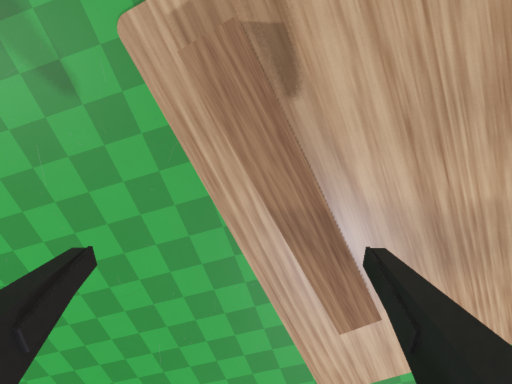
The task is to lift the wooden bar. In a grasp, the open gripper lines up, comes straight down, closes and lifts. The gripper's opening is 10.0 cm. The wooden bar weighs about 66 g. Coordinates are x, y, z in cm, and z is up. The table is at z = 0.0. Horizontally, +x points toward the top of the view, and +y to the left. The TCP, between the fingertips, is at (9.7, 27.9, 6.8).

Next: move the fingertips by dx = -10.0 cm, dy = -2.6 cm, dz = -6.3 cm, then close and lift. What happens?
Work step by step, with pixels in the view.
Open fingertips: (208, 319) and (350, 320)
Their height above the table: 0.6 cm
Way in: clear.
The fingers overlap it by 1.5 cm from their tips.
They only catch its edge, so the first finger pushes it aside.
Answer: A finger catches its edge, and pushes it aside.
